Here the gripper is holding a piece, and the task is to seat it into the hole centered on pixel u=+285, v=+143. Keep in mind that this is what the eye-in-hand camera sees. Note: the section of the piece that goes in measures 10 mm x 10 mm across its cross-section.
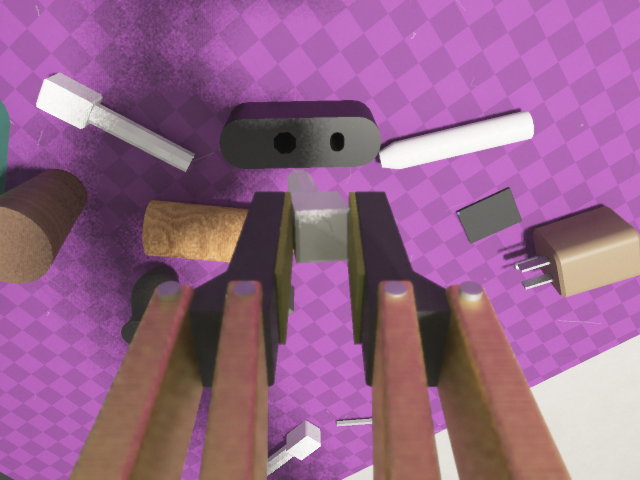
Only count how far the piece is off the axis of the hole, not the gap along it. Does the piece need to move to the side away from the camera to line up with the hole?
No
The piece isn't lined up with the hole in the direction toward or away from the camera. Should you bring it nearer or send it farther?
Nearer
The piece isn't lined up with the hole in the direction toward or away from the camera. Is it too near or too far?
Too far
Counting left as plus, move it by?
8 mm
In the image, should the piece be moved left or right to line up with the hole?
Left
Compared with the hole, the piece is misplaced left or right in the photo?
Right
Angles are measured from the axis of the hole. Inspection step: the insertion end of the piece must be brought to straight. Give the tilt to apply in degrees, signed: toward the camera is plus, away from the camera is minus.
12°
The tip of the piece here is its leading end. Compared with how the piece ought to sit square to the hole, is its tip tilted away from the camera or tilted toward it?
Away from the camera
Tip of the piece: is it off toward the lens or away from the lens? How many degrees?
Away from the lens, 12°
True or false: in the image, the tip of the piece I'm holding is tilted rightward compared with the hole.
False
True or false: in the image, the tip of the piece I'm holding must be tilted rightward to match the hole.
True
